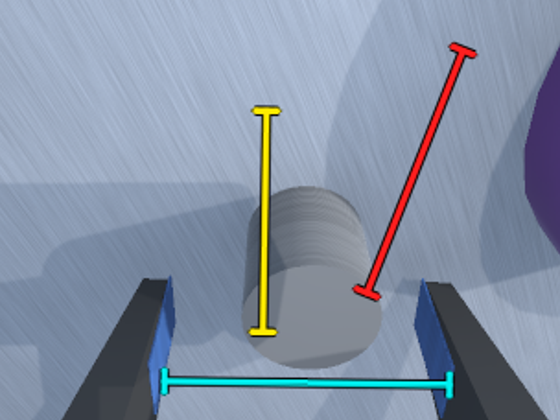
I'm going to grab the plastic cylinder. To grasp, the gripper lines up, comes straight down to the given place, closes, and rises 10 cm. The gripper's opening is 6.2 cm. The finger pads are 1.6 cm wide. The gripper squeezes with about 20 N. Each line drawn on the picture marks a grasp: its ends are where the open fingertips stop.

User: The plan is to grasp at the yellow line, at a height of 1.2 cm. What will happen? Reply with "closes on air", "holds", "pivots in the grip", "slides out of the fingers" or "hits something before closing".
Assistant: holds
